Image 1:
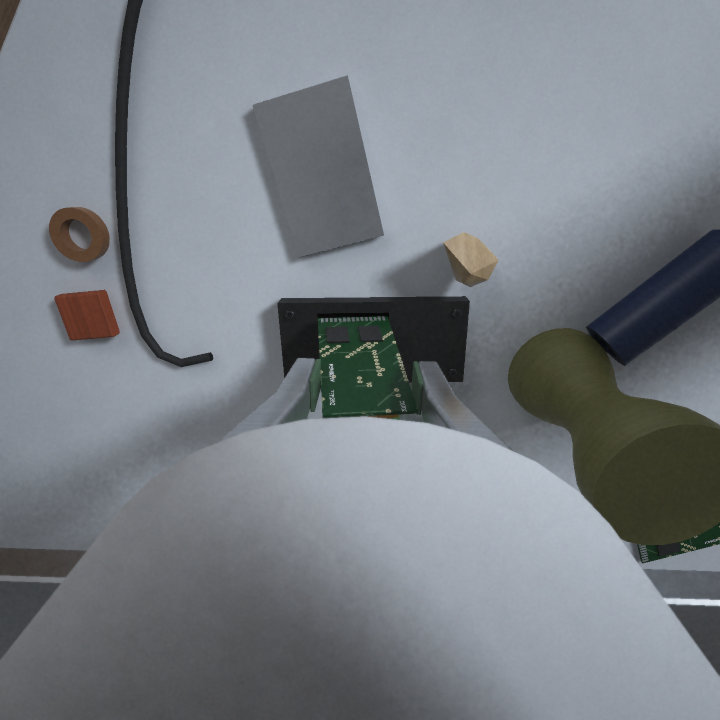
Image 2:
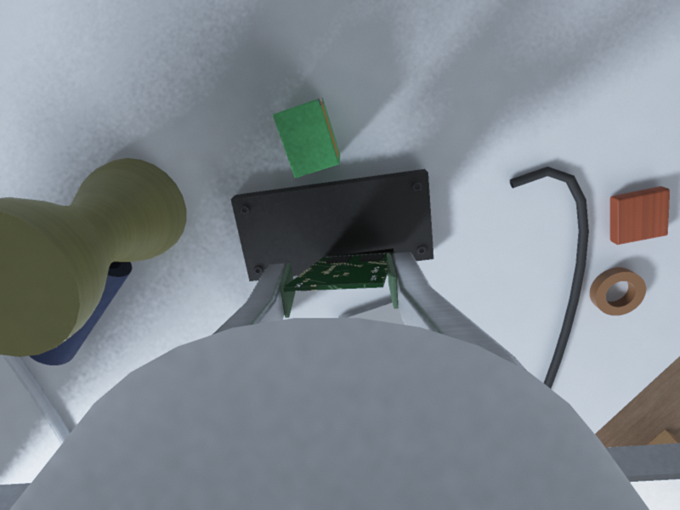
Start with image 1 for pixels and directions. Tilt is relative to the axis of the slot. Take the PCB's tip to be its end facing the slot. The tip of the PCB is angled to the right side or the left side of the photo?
It is angled to the left side.
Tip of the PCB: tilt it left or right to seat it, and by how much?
Right by 9°
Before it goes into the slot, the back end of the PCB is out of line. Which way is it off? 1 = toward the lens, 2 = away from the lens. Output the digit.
2
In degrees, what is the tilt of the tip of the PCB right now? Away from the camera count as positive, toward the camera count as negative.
-12°
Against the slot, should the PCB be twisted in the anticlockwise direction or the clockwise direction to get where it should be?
anticlockwise
